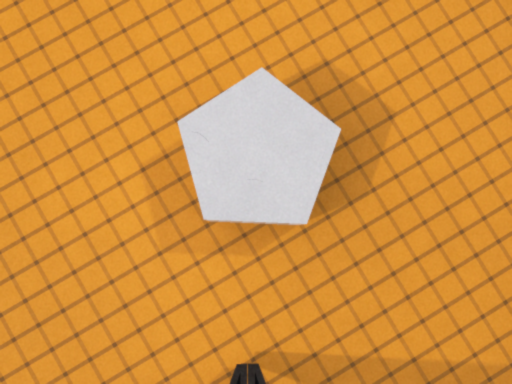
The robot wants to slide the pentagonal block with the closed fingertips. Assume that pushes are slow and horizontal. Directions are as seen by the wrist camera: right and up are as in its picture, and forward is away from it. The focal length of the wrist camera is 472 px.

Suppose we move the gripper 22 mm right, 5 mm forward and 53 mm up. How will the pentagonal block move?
It slides, and turns counterclockwise by about 10° (seen from above).
